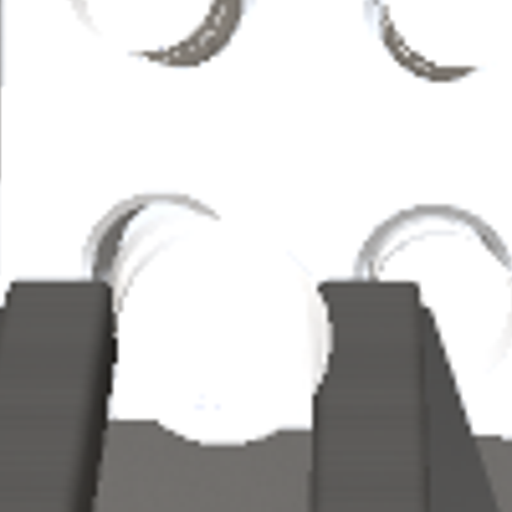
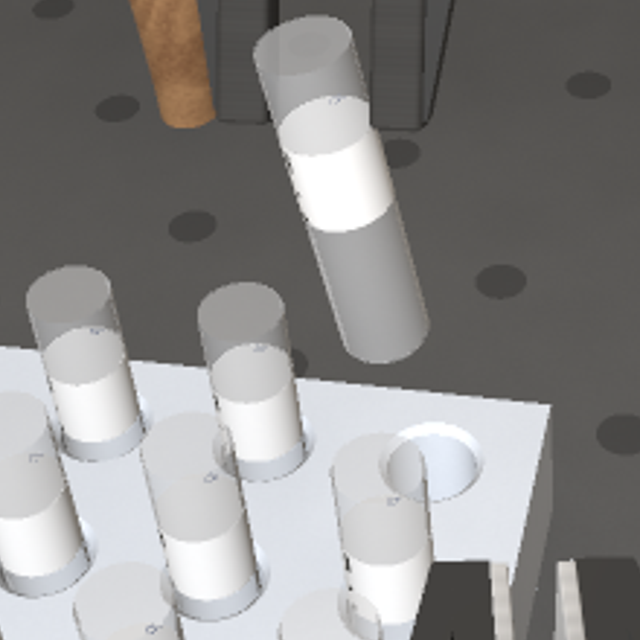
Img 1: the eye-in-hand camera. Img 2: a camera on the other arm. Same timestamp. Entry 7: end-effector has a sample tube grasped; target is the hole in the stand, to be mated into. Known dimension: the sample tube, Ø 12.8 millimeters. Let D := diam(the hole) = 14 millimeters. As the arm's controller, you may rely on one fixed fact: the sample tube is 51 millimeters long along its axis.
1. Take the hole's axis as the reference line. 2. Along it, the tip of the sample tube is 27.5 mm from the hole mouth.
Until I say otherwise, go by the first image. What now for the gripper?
Swing the sample tube's tail end 8° left, pivoting on its tip. Move the sample tube 4.7 mm left and 0.8 mm down in the image. Then guide it straight in.
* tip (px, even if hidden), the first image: x=184, y=286
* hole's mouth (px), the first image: x=161, y=273
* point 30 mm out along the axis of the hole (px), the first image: x=126, y=298
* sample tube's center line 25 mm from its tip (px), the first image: x=200, y=307
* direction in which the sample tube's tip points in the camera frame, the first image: [-0.13, -0.10, 0.99]
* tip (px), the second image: x=387, y=335
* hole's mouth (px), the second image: x=431, y=461
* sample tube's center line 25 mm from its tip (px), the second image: x=348, y=204
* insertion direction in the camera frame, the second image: [0.07, 0.74, 0.67]
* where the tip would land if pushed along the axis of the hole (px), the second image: x=400, y=463
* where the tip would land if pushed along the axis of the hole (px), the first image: x=208, y=265
